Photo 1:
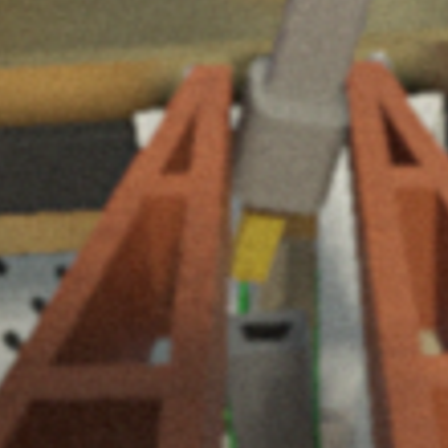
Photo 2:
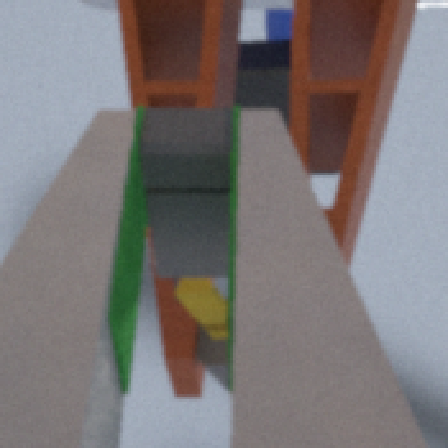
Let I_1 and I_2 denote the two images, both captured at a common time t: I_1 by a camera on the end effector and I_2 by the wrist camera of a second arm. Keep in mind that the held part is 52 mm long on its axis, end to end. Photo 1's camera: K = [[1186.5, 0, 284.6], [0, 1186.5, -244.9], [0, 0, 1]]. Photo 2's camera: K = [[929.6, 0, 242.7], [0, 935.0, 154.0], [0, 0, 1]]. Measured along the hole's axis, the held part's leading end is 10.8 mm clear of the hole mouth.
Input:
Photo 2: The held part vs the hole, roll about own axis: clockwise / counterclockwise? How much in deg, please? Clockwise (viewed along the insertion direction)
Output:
counterclockwise, 7 degrees

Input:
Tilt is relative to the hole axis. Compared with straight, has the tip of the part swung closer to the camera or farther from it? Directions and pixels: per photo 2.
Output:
closer

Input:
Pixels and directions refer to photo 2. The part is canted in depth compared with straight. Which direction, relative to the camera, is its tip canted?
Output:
Toward the camera

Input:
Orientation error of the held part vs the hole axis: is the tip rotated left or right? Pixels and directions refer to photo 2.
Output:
left

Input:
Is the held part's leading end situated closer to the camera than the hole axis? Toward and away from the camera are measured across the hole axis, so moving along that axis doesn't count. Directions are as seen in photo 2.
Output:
no

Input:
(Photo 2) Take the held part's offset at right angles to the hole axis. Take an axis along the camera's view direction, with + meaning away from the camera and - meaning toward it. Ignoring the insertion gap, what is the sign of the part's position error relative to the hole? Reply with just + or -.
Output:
+
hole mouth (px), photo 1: (266, 331)
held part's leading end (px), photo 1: (247, 273)
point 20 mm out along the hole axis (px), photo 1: (251, 193)
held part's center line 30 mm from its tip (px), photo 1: (306, 76)
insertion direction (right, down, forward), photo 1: [0.09, 0.96, 0.25]
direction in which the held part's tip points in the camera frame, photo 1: [-0.23, 0.90, 0.36]
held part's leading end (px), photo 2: (193, 285)
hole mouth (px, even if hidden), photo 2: (196, 254)
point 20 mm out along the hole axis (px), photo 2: (203, 337)
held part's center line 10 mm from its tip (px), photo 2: (218, 315)
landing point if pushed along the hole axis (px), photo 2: (189, 238)
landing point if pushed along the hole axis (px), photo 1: (256, 347)

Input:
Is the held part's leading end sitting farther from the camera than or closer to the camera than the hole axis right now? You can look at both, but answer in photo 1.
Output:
closer

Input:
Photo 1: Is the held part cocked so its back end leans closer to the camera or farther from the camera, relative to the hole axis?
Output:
closer

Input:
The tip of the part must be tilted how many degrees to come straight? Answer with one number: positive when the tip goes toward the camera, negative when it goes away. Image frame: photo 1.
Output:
+9°
